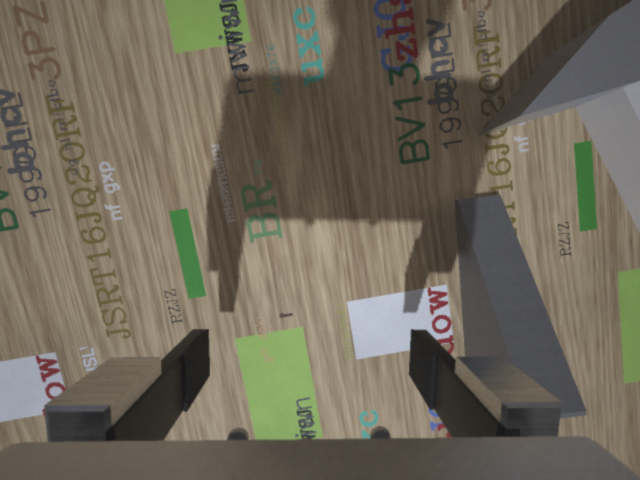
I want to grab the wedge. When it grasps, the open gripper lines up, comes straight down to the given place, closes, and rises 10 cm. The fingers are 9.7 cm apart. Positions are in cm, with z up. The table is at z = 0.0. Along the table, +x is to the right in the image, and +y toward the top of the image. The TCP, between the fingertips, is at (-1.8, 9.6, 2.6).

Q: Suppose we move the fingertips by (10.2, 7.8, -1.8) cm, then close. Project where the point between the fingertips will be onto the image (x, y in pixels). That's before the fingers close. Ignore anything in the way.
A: (501, 192)

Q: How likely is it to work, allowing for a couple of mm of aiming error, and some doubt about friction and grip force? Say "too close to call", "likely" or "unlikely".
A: too close to call
